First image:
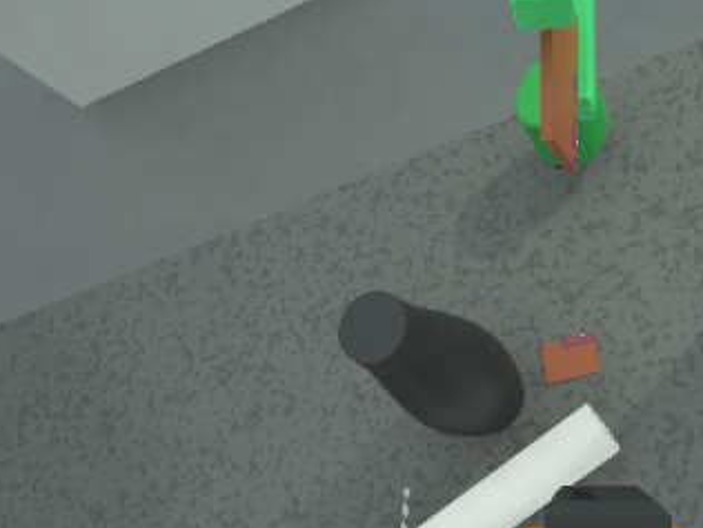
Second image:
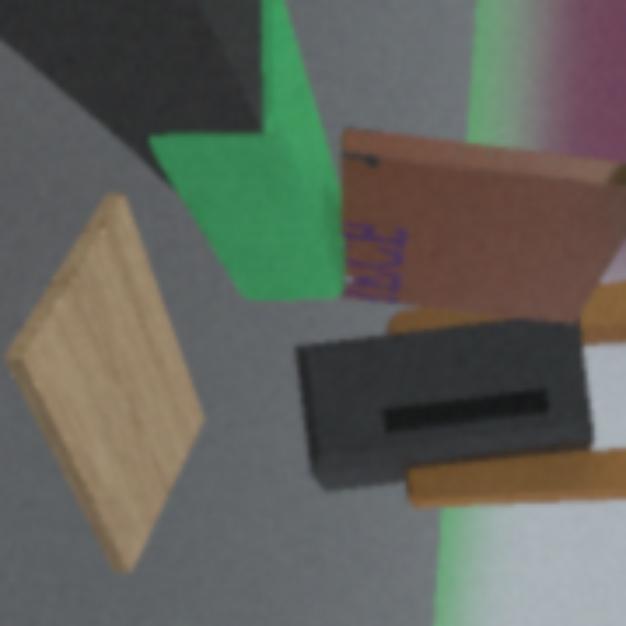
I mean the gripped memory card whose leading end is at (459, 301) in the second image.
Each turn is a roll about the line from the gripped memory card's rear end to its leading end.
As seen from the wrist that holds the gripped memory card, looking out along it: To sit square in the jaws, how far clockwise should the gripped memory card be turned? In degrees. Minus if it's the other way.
-4.3
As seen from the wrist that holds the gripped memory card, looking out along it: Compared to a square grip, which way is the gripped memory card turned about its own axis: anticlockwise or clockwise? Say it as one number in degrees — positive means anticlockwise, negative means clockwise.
-4.3
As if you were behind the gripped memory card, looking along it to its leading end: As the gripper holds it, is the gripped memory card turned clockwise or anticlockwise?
Clockwise
